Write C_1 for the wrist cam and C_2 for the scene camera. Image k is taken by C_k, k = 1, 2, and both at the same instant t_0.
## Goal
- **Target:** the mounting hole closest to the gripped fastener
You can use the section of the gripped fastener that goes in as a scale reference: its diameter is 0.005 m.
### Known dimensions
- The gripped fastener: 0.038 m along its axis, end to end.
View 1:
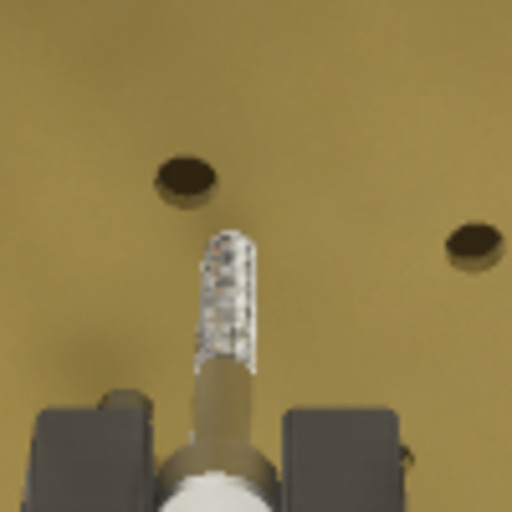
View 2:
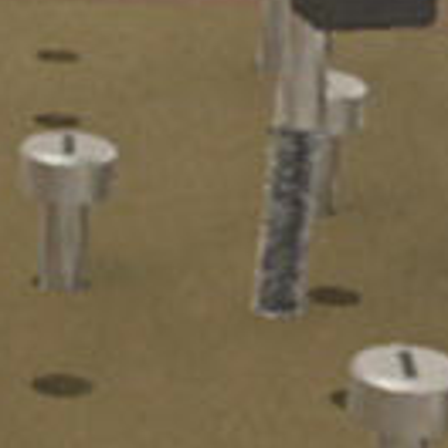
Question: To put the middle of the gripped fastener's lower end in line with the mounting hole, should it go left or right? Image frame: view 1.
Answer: Left

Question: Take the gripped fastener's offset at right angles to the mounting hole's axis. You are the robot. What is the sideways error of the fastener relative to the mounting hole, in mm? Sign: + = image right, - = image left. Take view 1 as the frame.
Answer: +4.4 mm

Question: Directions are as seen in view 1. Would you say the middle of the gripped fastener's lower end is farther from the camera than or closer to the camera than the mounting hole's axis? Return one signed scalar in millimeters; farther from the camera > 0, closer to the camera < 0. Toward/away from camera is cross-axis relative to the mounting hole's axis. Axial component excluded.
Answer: +7.3

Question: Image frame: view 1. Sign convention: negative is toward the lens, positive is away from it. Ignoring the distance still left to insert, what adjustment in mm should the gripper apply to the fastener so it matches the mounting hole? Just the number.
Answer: -7.3

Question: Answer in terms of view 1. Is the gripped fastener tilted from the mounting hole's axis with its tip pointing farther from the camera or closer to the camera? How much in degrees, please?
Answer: Farther, 2 deg

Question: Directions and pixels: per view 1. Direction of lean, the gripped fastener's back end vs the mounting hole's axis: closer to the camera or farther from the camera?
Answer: Closer
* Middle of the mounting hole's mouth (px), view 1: [186, 182]
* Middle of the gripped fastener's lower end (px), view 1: [230, 253]
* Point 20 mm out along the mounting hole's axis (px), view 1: [175, 312]
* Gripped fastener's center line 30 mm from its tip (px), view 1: [219, 457]
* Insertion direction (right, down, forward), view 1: [0.00, -0.66, 0.75]
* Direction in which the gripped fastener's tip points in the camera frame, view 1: [0.01, -0.63, 0.78]
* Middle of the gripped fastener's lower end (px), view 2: [275, 310]
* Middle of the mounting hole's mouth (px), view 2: [333, 296]
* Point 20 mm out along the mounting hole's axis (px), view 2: [351, 109]
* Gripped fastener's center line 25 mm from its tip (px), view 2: [304, 71]
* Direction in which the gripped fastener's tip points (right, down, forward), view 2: [-0.10, 0.94, 0.34]
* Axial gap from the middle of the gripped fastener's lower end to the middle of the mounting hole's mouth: 0.2 mm
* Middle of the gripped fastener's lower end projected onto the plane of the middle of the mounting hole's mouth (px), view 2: [275, 313]
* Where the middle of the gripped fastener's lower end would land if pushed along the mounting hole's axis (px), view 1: [230, 251]
